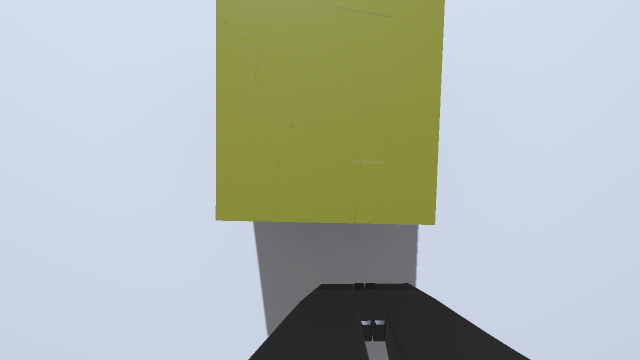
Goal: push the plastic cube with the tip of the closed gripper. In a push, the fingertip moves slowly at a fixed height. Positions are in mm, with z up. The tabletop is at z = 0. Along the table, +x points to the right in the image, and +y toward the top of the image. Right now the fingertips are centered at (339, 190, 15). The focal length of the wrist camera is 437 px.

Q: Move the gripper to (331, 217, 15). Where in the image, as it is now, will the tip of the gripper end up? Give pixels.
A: (329, 165)

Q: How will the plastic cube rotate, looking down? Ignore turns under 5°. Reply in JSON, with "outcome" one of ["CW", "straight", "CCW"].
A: {"outcome": "straight"}
